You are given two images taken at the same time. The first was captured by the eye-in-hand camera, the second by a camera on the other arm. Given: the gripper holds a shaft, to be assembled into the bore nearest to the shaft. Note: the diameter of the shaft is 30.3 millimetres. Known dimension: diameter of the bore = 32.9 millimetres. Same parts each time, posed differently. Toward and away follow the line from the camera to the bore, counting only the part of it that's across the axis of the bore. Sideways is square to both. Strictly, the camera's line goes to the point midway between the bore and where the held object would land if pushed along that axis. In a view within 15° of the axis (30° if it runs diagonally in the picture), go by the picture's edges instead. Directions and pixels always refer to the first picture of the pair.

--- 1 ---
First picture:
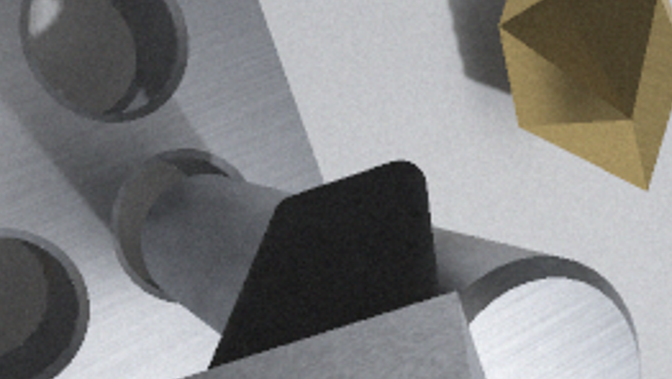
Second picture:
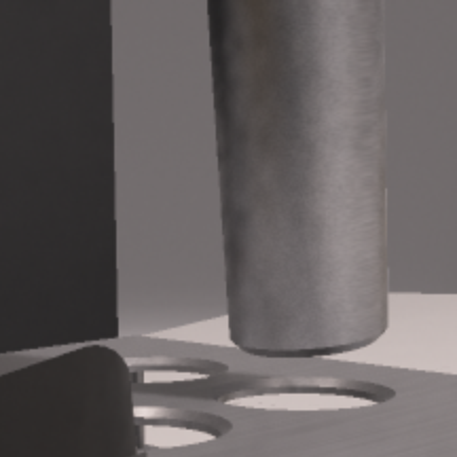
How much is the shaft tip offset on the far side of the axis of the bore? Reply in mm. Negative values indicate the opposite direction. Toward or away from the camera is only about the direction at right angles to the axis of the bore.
0.7

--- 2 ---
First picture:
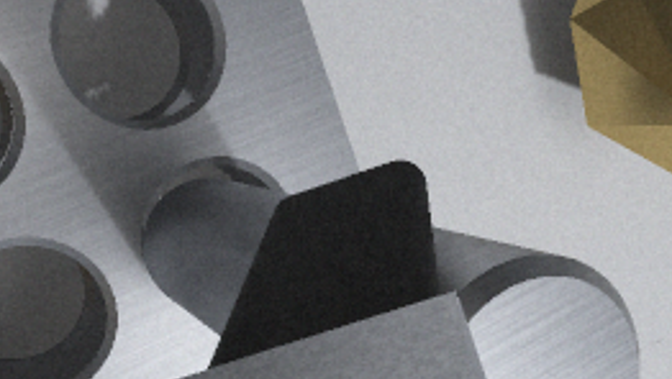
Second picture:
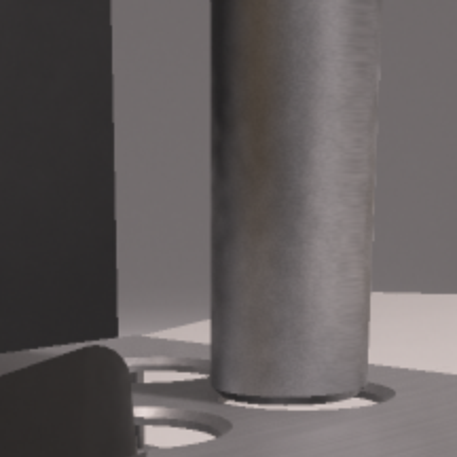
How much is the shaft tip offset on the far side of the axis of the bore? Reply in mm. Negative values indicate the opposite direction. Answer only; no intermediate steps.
-2.5

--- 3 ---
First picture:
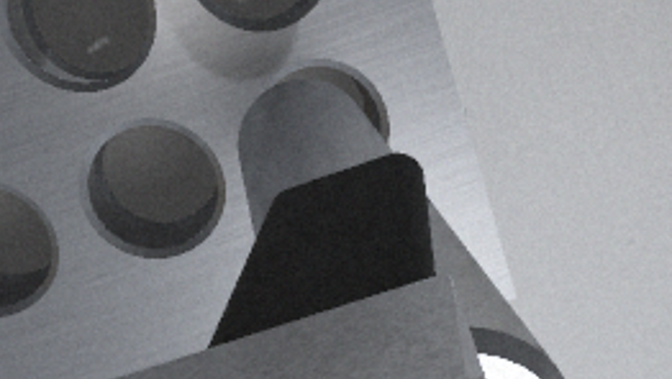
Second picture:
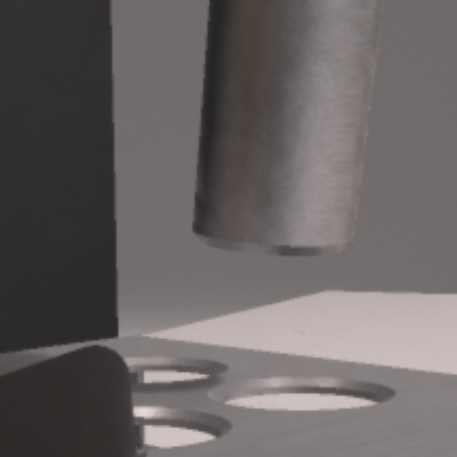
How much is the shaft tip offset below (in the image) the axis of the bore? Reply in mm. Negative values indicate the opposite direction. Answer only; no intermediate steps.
-1.6
